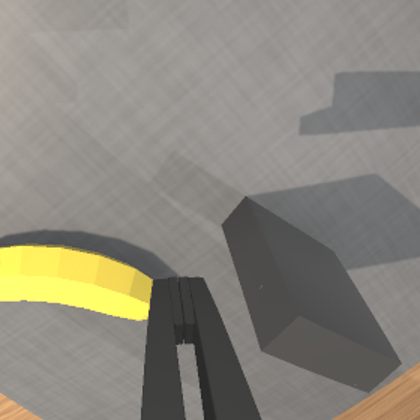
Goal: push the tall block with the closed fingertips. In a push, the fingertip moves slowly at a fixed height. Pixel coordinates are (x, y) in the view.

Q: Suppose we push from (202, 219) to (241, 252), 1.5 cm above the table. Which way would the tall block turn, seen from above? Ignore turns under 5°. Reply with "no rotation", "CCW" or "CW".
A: CCW
